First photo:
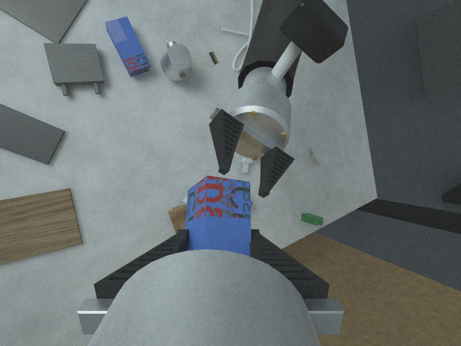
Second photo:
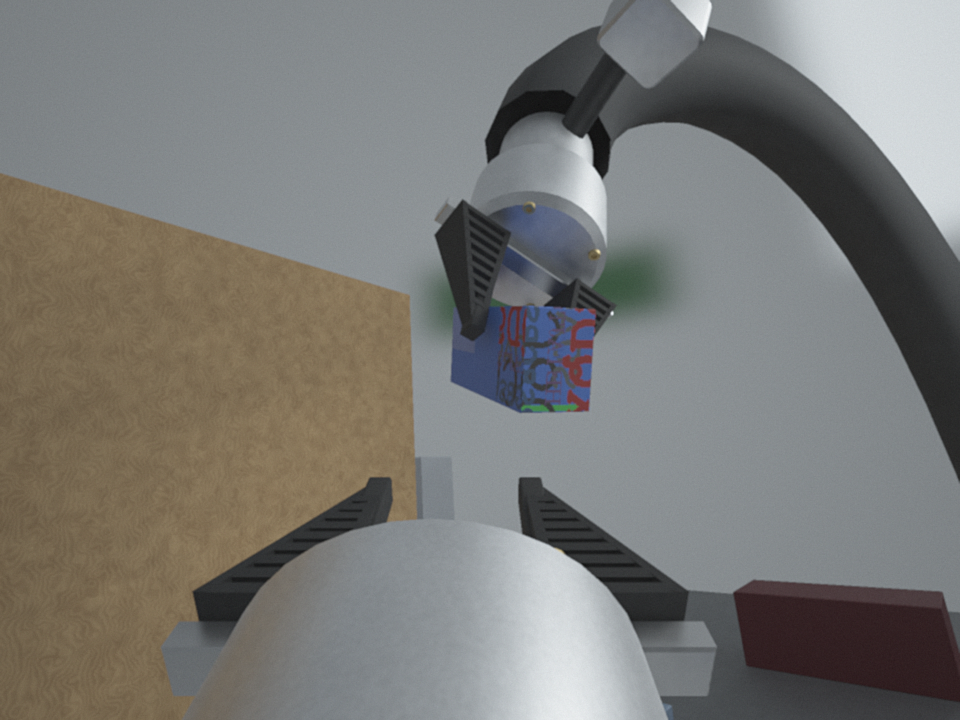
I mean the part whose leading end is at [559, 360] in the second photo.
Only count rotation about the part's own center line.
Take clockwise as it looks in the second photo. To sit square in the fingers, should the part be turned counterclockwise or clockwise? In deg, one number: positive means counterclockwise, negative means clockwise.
-26
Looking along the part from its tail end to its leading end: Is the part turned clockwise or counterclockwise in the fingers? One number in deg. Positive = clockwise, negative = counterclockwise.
26
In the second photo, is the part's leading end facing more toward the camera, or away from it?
Toward
